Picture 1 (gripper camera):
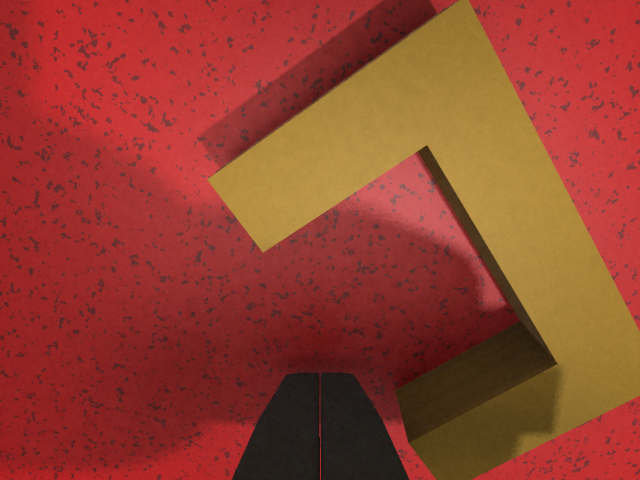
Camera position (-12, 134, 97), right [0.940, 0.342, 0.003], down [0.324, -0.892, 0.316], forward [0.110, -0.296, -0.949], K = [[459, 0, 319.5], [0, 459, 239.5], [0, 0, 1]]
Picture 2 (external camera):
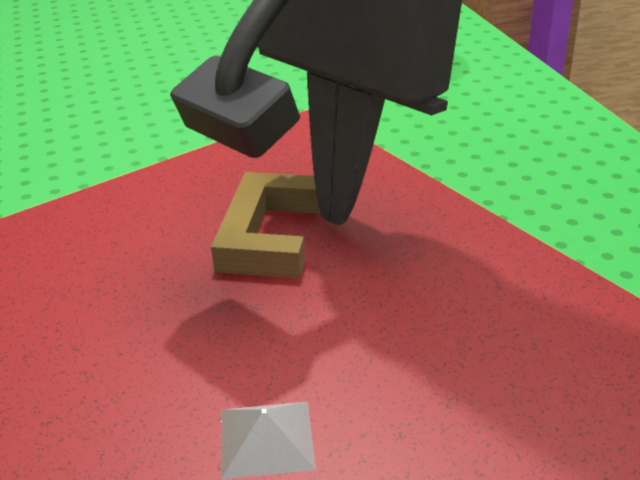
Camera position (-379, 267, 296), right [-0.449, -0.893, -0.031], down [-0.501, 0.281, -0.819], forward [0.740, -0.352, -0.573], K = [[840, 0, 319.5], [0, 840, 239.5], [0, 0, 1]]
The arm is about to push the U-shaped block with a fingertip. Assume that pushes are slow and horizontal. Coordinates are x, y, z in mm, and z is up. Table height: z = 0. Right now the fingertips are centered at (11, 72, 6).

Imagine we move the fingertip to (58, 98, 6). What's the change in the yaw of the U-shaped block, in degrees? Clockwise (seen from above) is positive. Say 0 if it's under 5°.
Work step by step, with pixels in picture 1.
The push goes from (319, 381) to (550, 350).
In picture 1, it goes mostly right.
The center of mass is at (467, 255). Projected to the push's height, it's at (462, 250).
The push's line passes below the center of mass.
Pushing right, below the center of mass, turns it counterclockwise.
Answer: -35
